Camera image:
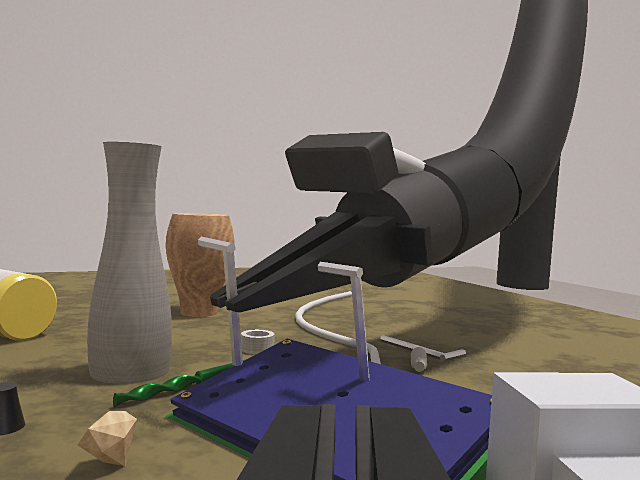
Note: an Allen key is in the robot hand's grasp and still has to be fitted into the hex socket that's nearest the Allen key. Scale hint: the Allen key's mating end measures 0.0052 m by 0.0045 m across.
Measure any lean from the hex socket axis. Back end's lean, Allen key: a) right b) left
a

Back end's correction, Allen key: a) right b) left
b

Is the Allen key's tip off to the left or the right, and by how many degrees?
The left, 3°
